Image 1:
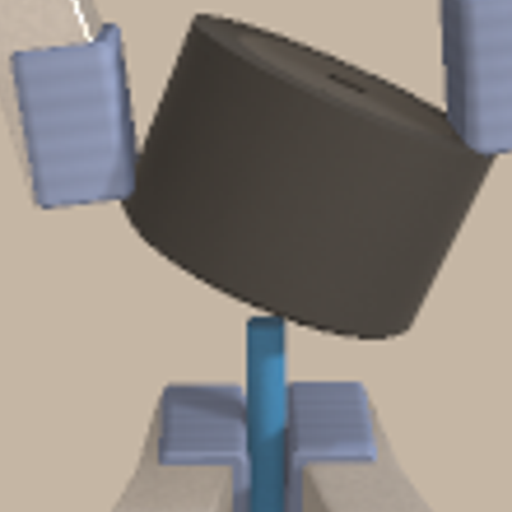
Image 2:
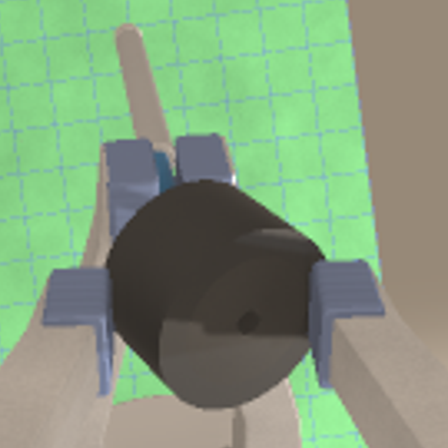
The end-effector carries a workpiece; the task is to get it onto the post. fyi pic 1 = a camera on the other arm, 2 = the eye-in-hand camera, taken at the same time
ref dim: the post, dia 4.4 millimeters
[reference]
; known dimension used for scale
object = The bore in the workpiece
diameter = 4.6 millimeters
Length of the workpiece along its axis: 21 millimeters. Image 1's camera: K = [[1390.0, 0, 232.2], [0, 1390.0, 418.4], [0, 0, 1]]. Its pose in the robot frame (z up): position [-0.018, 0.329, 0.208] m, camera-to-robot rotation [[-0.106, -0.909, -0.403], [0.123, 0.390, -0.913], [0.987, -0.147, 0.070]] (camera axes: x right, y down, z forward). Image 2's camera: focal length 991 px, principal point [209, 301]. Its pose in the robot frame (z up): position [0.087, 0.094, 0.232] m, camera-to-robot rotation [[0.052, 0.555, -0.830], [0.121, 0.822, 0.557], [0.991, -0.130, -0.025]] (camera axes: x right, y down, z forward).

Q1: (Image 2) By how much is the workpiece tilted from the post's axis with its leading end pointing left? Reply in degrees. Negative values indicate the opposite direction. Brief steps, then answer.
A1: Leading end at [184, 266]
20 mm back along its center line: [246, 320]
If it were straight, that would be at [199, 329]
The difference has a component of 47.7 px right
At about 6.14 px/mm, that's 47.7 / 6.14 = 7.8 mm
Its tail end leans asin(7.8 / 20) = 23° that way, so its leading end points left
Final answer: +23

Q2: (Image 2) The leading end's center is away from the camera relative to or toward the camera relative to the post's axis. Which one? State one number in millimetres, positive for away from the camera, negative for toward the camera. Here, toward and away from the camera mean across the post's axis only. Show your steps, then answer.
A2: Image 2: leading end at [184, 266], post at [178, 241]
Image 1: leading end at [266, 264], post at [265, 322]
Let g be the gap along the axis, d the offset away from image 2's camera, and s the offset to the right in image 2
s ≈ -0.2 mm
In image 2 it looks 4.4 mm out along the axis: 0.5 g + 0.86 d = 4.4
In image 1 it looks 6.1 mm out along the axis: 0.94 g - 0.32 d + 0.07 s = 6.1
Solving: g = 6.9 mm, d = 1.1 mm
Final answer: +1.1

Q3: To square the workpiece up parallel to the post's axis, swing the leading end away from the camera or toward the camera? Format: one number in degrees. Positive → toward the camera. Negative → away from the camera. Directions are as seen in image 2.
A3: -5
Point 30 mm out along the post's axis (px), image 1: [265, 42]
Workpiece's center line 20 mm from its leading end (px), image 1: [343, 91]
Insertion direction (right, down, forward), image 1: [0.01, 0.92, 0.39]
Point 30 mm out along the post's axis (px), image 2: [202, 334]
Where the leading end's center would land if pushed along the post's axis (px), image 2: [179, 247]
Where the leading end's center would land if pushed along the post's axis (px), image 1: [266, 325]
